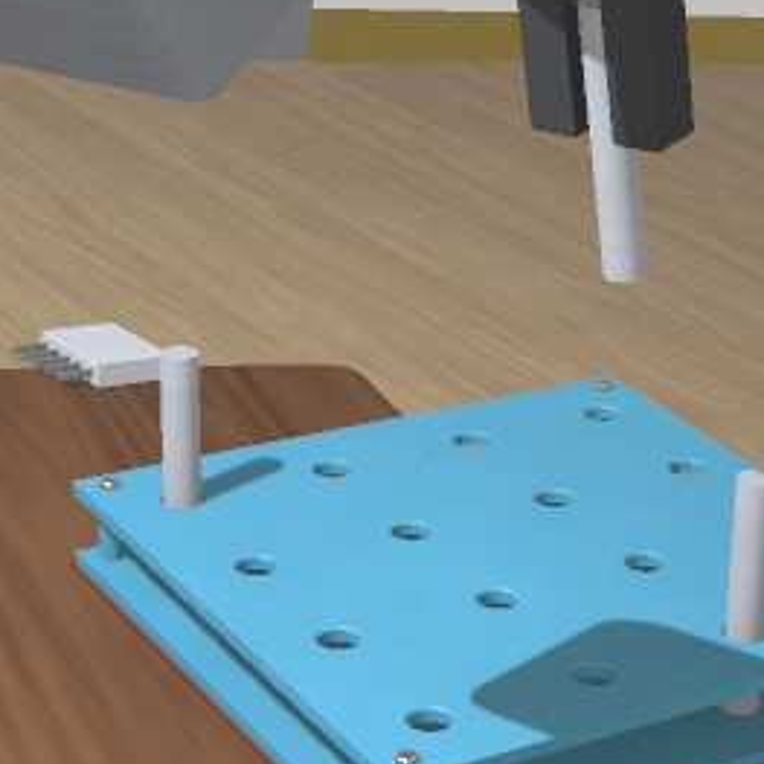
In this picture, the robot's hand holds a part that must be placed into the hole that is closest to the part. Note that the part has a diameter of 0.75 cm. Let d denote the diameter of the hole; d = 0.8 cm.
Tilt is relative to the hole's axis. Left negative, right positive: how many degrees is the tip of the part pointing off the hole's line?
8°
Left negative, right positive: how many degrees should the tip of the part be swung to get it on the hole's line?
-8°
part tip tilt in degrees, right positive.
8
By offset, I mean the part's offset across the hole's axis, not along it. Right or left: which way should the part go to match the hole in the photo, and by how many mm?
Left, 1.8 mm
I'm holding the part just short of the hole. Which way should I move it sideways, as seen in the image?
Left.
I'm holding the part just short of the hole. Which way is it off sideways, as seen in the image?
Right.
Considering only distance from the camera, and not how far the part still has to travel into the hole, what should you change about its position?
Move it closer to the camera
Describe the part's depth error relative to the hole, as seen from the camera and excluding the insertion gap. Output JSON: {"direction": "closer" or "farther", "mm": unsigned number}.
{"direction": "farther", "mm": 2.6}
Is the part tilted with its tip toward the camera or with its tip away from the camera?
It's tilted 5° with its tip away from the camera.
